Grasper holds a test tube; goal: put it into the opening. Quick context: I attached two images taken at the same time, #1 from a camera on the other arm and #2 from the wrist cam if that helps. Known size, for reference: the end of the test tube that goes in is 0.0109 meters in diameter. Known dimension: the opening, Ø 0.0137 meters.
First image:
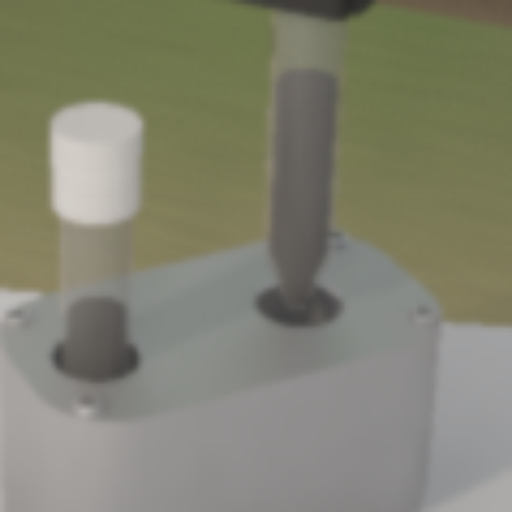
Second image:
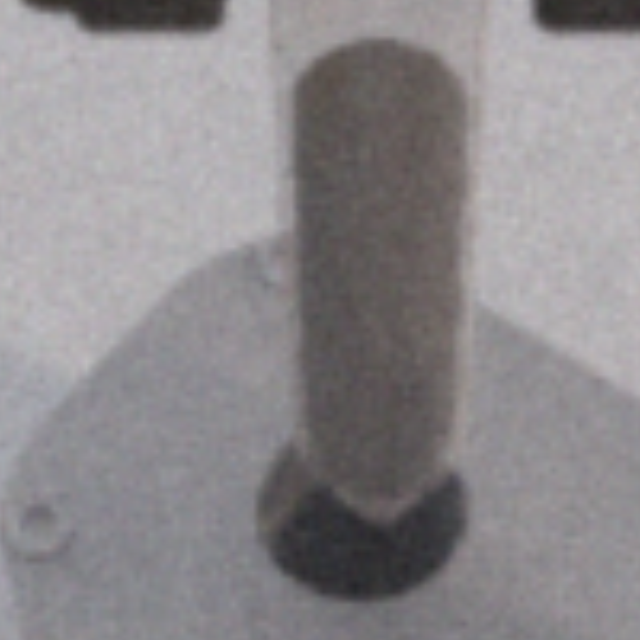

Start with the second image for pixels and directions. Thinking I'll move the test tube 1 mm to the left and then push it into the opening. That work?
Yes. It's already straight, so go ahead.
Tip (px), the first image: [295, 305]
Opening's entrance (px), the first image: [298, 303]
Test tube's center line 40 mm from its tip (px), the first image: [307, 83]
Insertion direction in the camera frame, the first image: [0.02, 0.90, 0.43]
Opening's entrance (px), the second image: [360, 505]
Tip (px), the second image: [379, 505]
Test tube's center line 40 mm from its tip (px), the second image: [379, 112]
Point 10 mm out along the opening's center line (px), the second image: [359, 424]
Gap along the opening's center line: 0 mm
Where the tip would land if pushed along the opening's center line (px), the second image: [379, 506]
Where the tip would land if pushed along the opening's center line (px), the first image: [295, 306]
